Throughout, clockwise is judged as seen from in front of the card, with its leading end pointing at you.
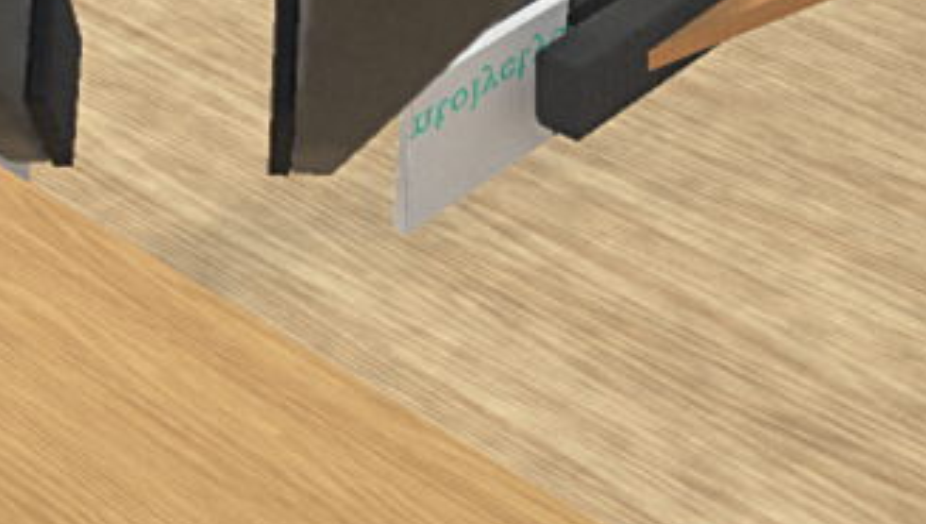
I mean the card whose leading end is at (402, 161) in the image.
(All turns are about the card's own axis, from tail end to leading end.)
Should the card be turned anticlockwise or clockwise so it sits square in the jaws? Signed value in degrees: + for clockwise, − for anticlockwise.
-6
